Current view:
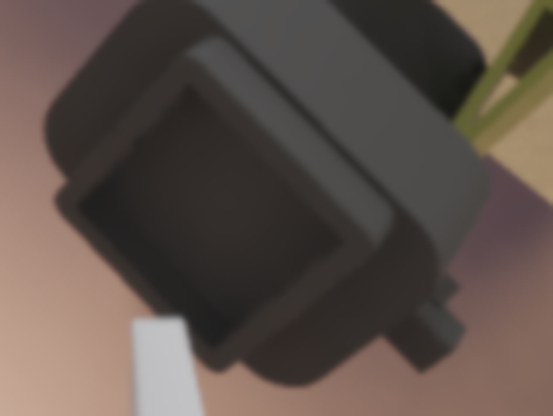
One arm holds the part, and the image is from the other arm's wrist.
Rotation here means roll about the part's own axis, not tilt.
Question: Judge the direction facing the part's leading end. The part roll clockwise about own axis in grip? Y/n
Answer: yes

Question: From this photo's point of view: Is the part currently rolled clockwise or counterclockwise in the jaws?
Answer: clockwise
